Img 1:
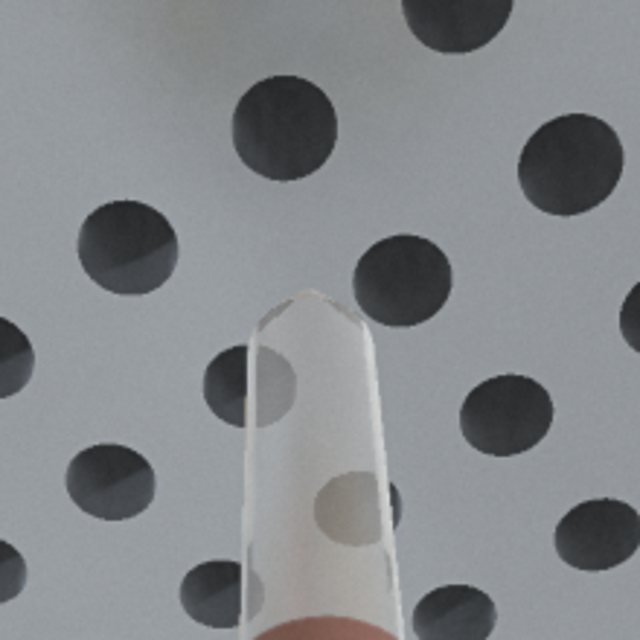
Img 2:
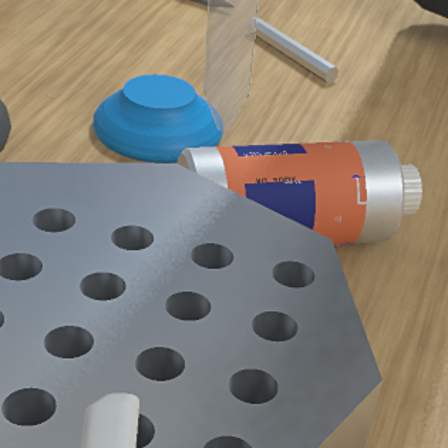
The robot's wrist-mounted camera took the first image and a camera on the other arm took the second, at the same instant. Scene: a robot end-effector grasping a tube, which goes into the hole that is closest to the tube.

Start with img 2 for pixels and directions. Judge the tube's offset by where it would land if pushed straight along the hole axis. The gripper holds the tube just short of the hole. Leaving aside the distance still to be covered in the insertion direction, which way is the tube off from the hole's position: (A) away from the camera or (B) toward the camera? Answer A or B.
B
